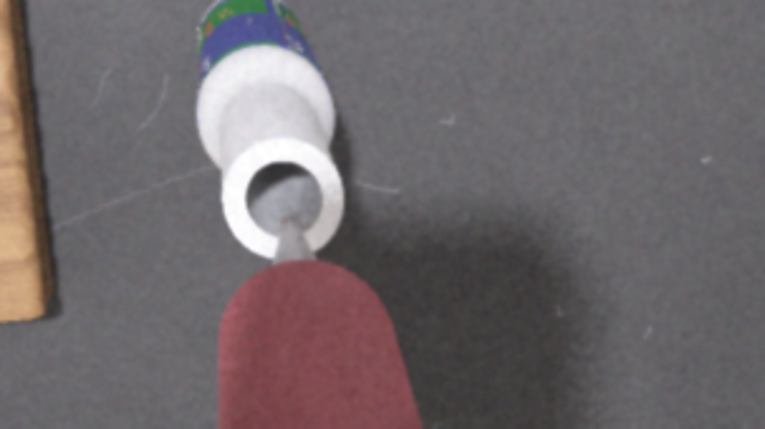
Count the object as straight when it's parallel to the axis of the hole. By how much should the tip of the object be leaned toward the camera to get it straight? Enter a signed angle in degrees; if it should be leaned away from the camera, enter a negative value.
-1.6°
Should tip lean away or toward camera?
away
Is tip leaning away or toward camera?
toward
